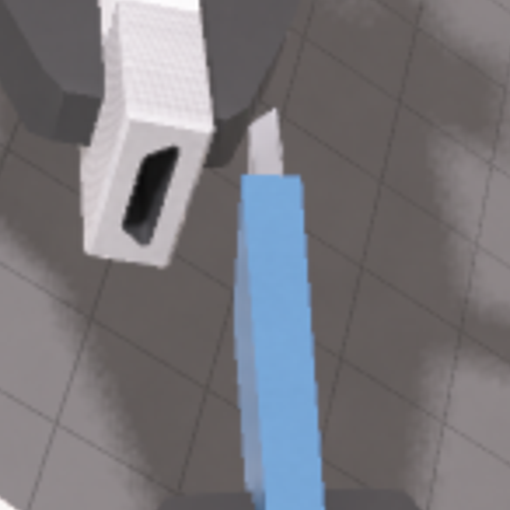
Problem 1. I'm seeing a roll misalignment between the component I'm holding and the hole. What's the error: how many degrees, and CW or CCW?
12° CCW
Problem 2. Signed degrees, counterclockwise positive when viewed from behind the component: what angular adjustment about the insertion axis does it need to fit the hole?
-12
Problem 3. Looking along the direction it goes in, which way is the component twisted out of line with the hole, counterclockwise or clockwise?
It's twisted 12° counterclockwise out of line.
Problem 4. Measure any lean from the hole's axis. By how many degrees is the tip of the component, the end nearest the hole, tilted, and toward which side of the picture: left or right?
2° to the right
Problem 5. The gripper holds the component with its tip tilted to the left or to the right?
The tip is tilted to the right.
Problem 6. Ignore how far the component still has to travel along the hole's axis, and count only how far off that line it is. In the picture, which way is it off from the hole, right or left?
right
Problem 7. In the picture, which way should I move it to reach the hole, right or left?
left
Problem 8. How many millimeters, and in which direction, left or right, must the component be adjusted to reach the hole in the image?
8.3 mm, left
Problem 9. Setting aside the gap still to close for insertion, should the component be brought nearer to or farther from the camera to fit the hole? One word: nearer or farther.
farther
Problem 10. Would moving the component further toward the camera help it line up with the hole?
No
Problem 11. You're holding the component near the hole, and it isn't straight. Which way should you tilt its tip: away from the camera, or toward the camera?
toward
